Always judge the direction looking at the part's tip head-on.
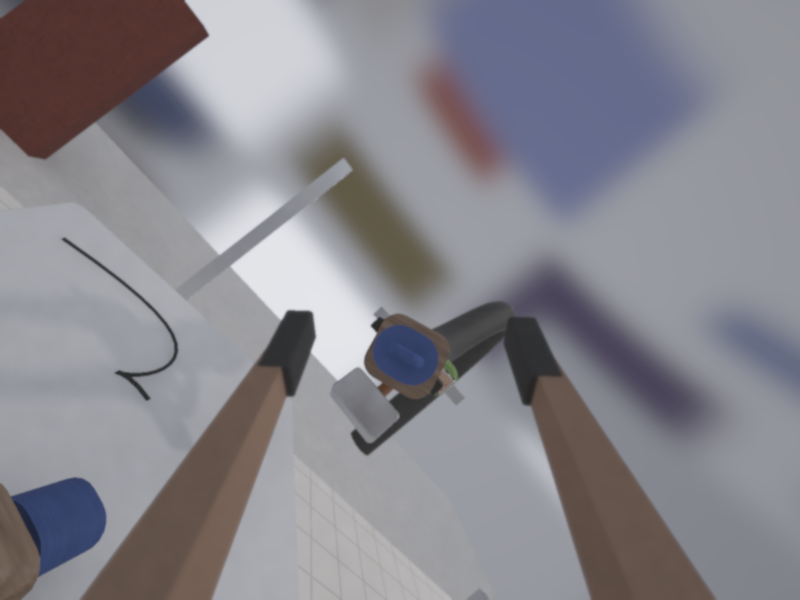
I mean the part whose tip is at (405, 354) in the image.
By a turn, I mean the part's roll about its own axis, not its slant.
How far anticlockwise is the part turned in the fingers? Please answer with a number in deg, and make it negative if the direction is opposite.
19

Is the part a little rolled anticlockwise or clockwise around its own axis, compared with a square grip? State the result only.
anticlockwise
